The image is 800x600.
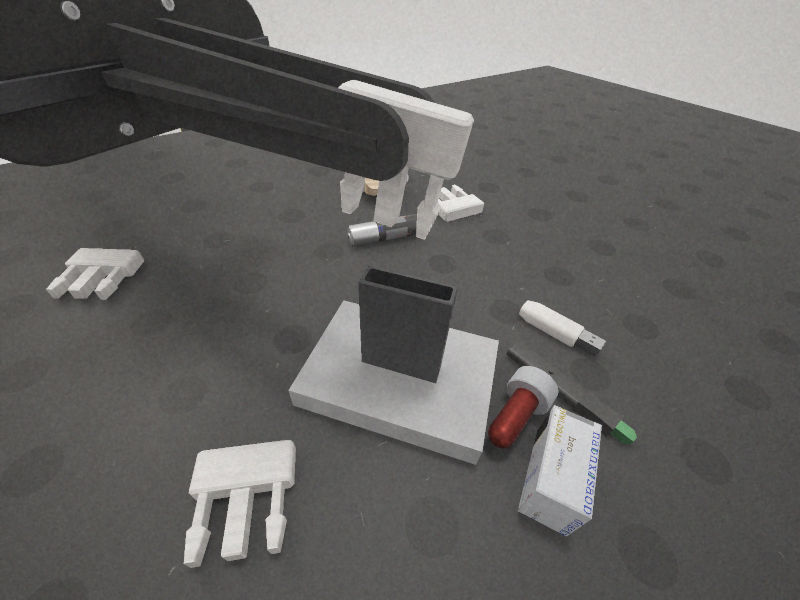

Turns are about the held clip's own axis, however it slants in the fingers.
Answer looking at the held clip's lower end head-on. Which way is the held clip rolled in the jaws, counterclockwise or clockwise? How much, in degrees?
Clockwise, 13 degrees
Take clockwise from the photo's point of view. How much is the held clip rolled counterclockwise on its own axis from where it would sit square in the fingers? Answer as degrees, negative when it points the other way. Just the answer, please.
+13
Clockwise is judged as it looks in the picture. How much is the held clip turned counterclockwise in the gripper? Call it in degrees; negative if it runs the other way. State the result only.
+13
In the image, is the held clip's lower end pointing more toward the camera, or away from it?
Away
